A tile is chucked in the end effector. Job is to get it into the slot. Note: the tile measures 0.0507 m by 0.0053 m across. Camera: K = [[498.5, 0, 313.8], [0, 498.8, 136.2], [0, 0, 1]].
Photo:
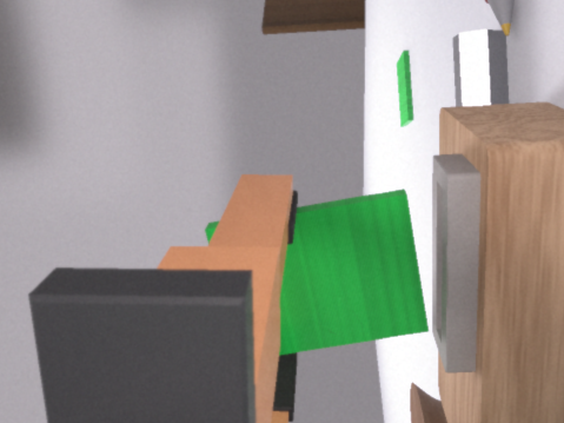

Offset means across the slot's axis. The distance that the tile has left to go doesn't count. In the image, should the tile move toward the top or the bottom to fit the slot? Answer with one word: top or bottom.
bottom

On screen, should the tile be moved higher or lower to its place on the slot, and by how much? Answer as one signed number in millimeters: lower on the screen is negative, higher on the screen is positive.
-1 mm

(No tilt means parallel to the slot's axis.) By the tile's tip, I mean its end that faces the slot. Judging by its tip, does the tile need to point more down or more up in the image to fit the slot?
down

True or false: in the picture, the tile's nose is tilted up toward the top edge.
True

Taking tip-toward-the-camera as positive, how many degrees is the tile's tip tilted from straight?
4 degrees

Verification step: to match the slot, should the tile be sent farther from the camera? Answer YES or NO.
NO

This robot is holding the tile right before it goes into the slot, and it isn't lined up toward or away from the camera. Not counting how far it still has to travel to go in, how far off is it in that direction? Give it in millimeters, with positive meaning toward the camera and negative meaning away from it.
-9 mm

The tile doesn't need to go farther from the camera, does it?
No, it doesn't.
